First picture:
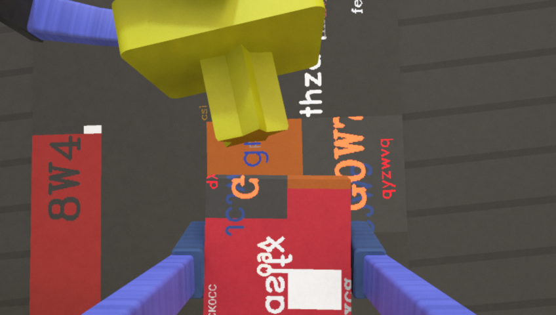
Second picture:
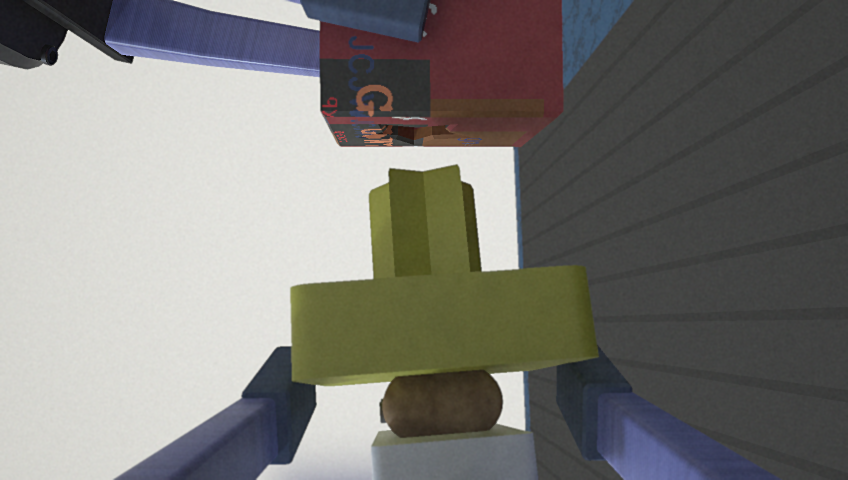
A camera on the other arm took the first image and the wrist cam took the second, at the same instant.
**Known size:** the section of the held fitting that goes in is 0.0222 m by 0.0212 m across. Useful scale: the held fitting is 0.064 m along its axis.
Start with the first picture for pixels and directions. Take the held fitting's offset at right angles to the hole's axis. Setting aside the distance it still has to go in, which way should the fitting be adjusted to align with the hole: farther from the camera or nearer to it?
Nearer
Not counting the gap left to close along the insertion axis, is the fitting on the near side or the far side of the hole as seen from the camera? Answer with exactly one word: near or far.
far
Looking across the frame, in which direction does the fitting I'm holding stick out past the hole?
To the left.
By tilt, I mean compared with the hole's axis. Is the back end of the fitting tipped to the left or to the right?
left
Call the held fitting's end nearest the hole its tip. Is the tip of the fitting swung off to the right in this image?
Yes.
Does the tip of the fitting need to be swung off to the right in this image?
No.
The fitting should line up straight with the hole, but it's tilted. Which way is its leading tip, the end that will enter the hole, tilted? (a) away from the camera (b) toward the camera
b
